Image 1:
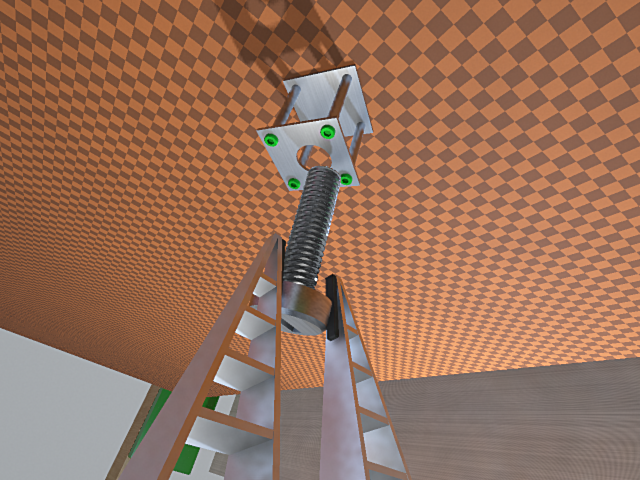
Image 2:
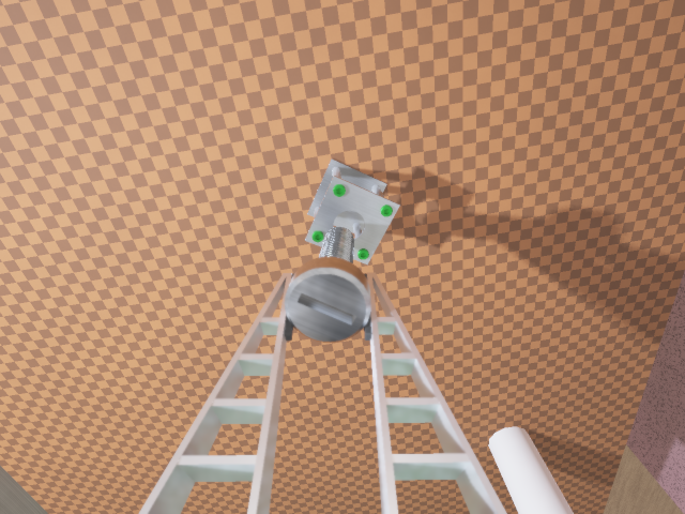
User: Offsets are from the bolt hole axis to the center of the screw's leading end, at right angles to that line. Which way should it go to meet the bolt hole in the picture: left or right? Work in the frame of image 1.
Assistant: Left

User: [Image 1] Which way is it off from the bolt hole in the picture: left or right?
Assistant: Right

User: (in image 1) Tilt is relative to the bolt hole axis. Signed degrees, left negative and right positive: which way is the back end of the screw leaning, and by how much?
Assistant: +3°

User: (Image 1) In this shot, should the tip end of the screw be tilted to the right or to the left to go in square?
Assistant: It should be tilted to the right.

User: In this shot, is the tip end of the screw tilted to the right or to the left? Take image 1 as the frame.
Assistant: It's tilted to the left.

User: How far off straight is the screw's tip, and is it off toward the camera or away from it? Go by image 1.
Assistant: 7°, toward the camera
